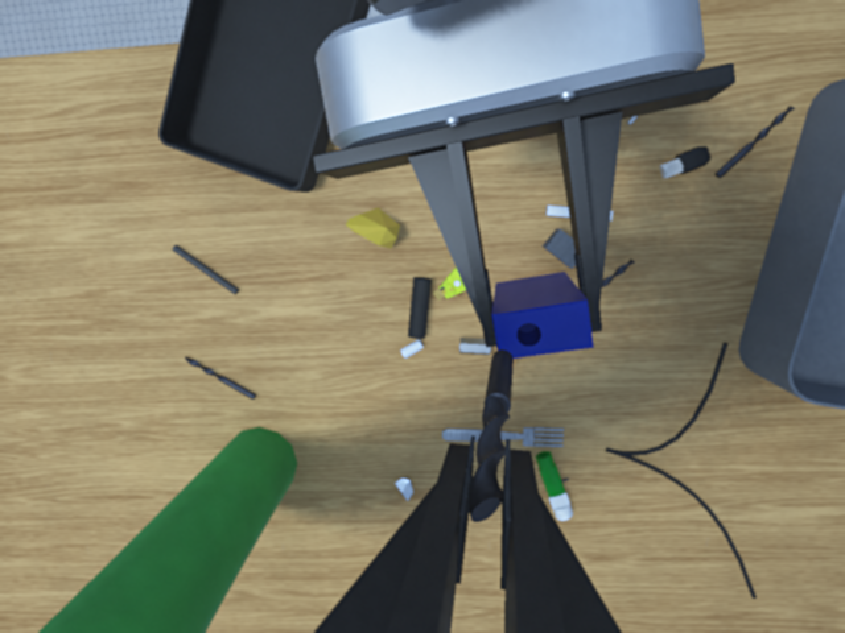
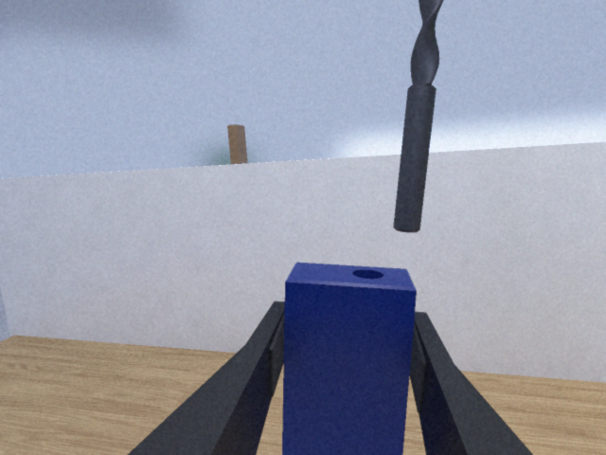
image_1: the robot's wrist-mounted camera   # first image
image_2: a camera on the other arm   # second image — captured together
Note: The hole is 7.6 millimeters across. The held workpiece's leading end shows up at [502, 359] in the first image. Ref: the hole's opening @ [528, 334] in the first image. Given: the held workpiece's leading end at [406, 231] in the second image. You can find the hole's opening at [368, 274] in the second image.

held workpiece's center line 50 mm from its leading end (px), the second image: [429, 15]
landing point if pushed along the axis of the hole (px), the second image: [403, 271]
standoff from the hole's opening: 11 mm
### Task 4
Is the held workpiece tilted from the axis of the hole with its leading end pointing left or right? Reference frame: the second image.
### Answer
left
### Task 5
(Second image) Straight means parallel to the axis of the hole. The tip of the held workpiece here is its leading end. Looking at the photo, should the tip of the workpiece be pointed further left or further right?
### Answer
It should be pointed further right.
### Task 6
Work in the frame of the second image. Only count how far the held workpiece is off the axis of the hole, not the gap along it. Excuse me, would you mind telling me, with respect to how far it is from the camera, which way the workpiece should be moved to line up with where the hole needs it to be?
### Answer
Nearer the camera
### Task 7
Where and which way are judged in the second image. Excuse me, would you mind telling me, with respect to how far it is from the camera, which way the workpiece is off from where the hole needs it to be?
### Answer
Too far from the camera
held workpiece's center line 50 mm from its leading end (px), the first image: [493, 436]
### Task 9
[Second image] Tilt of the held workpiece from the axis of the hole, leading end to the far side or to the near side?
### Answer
near side
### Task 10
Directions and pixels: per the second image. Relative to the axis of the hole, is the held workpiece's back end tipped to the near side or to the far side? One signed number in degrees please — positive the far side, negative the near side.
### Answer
+3
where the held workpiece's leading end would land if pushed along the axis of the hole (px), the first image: [502, 349]
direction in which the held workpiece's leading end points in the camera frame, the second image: [-0.07, 0.99, 0.15]
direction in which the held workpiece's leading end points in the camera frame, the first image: [0.18, -0.26, 0.95]
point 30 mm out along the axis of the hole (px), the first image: [533, 362]
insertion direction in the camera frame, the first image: [0.15, -0.21, 0.97]
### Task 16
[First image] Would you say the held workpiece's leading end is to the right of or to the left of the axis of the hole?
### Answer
left
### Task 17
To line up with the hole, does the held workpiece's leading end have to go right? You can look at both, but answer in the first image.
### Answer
yes
